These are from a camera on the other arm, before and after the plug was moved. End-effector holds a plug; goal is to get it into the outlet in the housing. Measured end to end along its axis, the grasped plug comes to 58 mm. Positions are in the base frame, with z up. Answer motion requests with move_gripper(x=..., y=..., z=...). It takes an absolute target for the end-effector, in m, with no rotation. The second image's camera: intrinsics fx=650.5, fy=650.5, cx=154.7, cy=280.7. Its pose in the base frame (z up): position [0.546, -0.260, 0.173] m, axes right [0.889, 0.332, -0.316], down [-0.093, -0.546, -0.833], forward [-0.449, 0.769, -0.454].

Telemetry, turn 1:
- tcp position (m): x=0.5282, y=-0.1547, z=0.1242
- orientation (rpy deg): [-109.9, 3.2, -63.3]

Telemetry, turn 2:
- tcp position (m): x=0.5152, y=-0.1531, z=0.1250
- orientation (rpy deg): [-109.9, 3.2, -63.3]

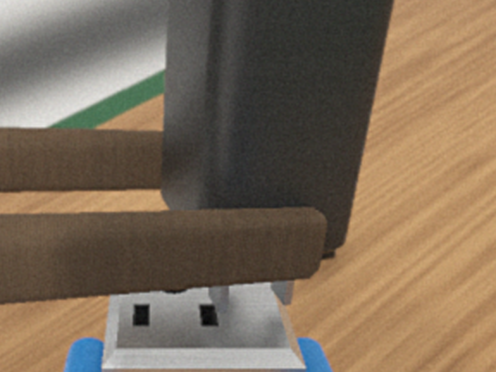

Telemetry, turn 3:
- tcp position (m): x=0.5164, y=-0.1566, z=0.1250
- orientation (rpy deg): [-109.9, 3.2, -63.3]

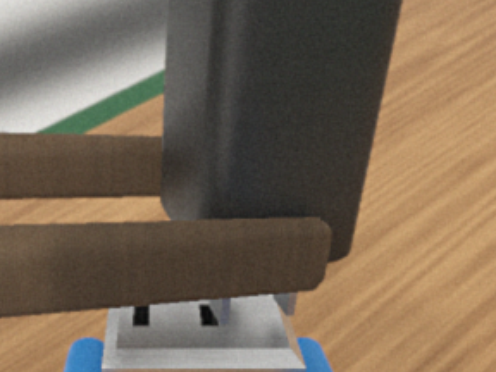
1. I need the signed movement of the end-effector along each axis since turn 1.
x=-0.0118, y=-0.0019, z=0.0008
